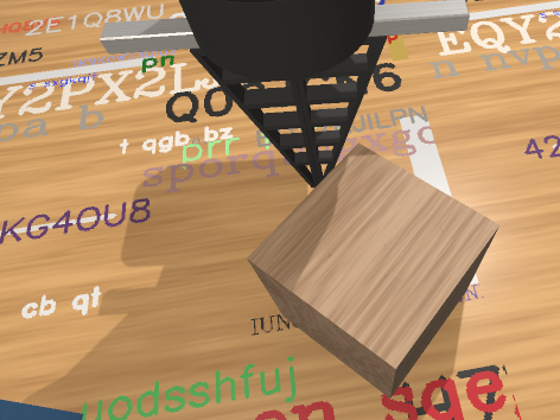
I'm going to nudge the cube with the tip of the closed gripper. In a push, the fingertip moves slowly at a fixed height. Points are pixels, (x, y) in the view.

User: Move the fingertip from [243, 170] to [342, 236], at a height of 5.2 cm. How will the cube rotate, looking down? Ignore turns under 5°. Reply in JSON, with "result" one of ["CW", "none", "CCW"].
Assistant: {"result": "none"}

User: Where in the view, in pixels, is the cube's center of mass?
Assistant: [375, 277]

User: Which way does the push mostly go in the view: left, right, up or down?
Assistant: right
